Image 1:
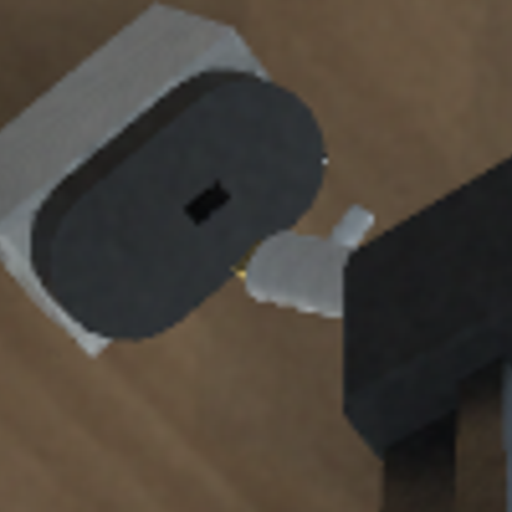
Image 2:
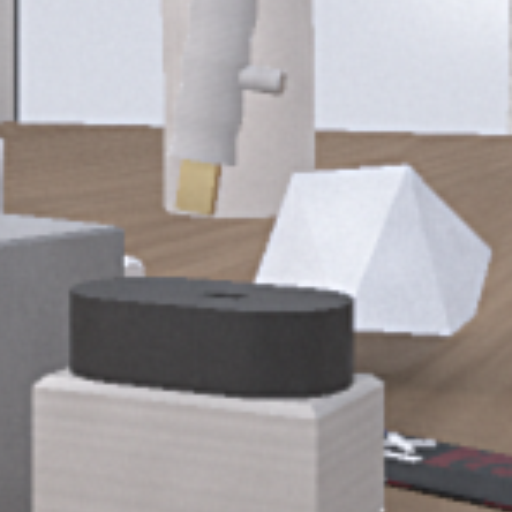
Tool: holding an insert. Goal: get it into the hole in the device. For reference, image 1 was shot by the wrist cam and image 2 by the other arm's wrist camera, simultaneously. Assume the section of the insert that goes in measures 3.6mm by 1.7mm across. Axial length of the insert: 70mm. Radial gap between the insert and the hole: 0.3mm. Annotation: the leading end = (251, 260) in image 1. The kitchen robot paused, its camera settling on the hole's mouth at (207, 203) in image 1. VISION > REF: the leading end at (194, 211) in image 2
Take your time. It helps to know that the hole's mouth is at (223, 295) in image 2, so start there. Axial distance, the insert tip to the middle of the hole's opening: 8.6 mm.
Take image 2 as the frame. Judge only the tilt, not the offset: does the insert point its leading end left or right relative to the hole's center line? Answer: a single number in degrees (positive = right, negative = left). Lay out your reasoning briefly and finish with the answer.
Leading end at (194, 211)
20 mm back along its center line: (224, 7)
If it were straight, that would be at (195, 5)
The difference has a component of 28.3 px right
At about 10.4 px/mm, that's 28.3 / 10.4 = 2.7 mm
Its tail end leans asin(2.7 / 20) = 8° that way, so its leading end points left
So: -8
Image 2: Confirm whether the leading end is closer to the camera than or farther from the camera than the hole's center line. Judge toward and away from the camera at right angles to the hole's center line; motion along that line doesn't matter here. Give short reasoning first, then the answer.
Image 2: leading end at (194, 211), hole at (223, 295)
Image 1: leading end at (251, 260), hole at (207, 203)
Let g be the gap along the axis, d the offset away from image 2's camera, and s the offset to the right in image 2
s ≈ -2.8 mm
In image 2 it looks 8.1 mm out along the axis: 0.99 g + 0.16 d = 8.1
In image 1 it looks 6.0 mm out along the axis: 0.35 g - 0.93 d - 0.13 s = 6.0
Solving: g = 8.6 mm, d = -2.8 mm
So: Closer
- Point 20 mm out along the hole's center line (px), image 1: (278, 245)
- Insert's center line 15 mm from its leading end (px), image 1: (322, 276)
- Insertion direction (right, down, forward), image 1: [-0.37, -0.27, 0.89]
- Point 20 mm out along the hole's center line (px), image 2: (223, 93)
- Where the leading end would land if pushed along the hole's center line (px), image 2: (194, 299)
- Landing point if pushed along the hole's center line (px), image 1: (222, 241)
